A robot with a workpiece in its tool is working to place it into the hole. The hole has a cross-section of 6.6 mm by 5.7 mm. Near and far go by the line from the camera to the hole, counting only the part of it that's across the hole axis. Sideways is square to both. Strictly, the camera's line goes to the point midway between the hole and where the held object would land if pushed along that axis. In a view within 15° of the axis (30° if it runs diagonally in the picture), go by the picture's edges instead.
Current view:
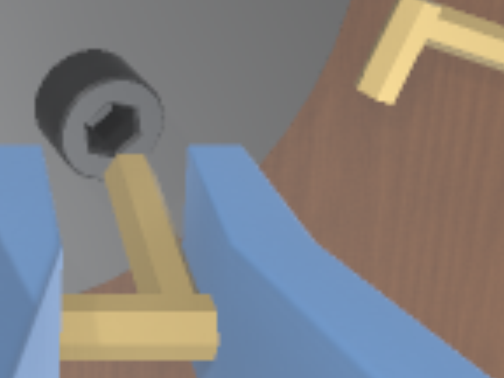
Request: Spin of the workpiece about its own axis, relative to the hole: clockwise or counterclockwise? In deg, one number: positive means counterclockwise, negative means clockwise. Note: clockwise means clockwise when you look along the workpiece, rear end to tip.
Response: 19
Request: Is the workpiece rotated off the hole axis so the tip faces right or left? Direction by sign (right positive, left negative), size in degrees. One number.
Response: 10
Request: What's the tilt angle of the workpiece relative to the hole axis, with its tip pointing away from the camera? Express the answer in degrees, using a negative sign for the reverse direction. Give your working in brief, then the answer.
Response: Tip at (129,173)
30 mm back along its center line: (176,318)
If it were straight, that would be at (269,333)
The difference has a component of 61.8 px closer to the camera
At about 8.33 px/mm, that's 61.8 / 8.33 = 7.4 mm
Its rear end leans asin(7.4 / 30) = 14° that way, so its tip points farther from the camera
Answer: 14
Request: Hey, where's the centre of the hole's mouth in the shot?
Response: (113,129)
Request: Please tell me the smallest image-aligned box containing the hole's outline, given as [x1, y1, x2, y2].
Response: [88, 105, 136, 153]
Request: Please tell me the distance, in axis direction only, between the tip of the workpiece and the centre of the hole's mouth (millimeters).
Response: 8.3 mm
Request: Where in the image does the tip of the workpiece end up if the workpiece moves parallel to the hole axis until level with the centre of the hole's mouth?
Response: (98,137)
